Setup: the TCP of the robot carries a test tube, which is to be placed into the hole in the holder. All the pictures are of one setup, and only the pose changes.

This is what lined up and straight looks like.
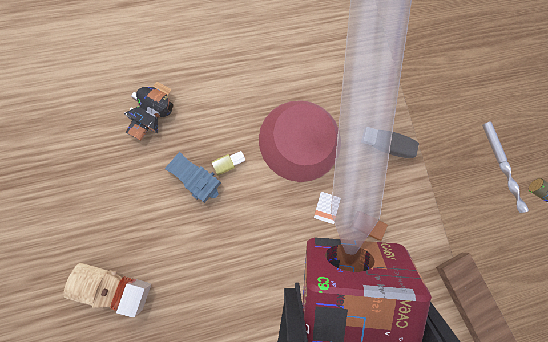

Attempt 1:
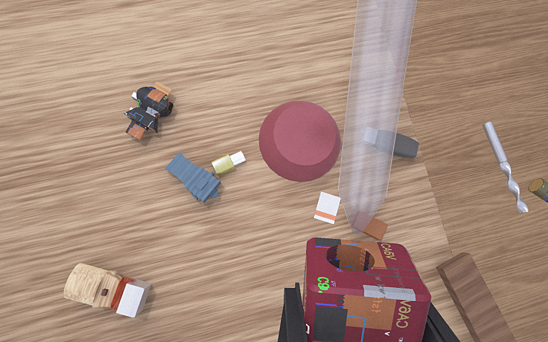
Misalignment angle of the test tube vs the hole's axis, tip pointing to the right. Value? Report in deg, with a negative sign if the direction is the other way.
-0.3
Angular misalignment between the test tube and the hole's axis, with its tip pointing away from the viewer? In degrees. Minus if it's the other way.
0.2
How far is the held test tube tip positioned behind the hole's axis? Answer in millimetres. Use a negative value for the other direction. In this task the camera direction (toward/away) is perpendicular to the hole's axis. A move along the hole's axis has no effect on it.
6
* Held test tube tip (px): (356, 230)
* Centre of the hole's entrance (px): (349, 257)
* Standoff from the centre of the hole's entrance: 10 mm
